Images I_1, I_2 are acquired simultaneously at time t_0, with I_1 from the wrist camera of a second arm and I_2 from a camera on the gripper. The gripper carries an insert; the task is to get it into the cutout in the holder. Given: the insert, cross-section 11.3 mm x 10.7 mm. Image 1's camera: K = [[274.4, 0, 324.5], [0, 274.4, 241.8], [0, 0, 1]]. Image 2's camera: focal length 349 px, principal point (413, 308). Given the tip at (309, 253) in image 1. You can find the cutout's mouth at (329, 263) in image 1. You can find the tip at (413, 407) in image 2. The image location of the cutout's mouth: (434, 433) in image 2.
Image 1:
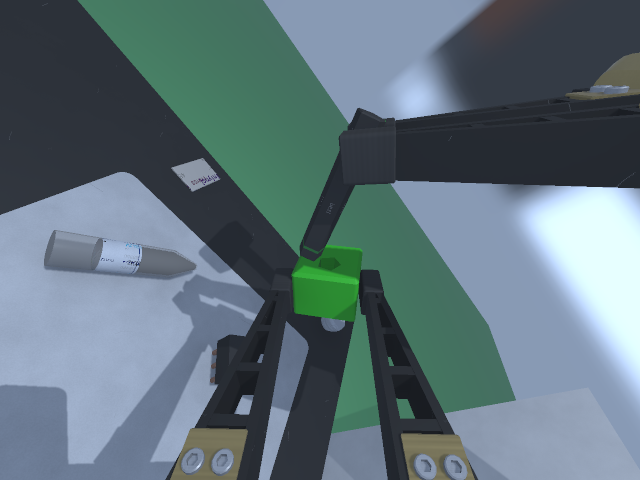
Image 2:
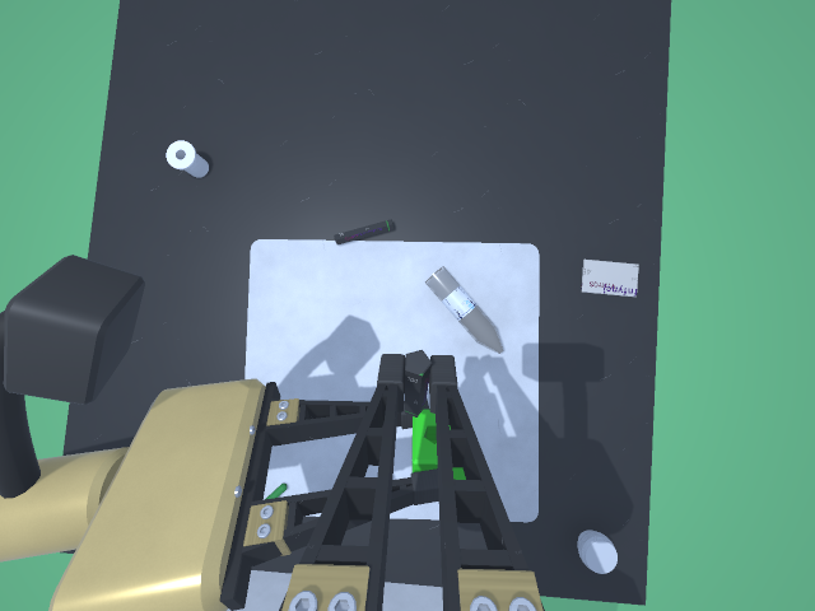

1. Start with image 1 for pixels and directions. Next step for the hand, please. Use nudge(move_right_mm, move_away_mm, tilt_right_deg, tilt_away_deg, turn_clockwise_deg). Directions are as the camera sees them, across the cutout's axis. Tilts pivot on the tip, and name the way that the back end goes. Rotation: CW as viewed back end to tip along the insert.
nudge(10.0, 9.8, -21, 3, 17)
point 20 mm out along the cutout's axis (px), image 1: (329, 230)
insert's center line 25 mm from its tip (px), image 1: (328, 209)
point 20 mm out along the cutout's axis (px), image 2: (435, 411)
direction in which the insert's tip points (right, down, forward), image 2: [-0.02, 0.52, 0.85]
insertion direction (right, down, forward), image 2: [-0.01, 0.79, 0.61]
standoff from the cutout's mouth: 12.9 mm
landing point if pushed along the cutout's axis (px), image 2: (413, 421)
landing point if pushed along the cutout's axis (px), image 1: (309, 275)
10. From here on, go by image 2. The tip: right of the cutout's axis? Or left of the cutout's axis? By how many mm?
12.0 mm left
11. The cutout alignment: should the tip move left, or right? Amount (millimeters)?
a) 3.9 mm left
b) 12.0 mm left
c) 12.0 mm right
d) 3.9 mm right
c
